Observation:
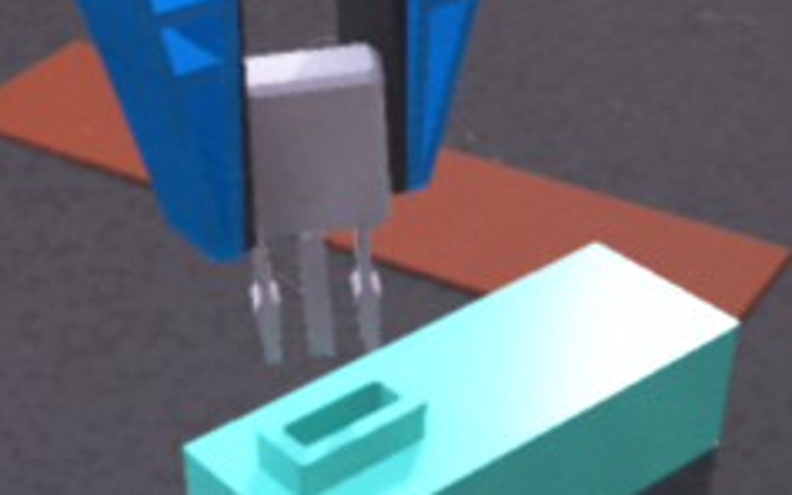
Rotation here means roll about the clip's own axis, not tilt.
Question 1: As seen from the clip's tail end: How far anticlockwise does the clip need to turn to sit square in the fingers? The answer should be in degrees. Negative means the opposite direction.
31
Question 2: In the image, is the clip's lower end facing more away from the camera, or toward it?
Away
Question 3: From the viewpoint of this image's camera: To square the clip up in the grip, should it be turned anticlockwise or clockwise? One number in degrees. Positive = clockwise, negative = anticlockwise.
-31
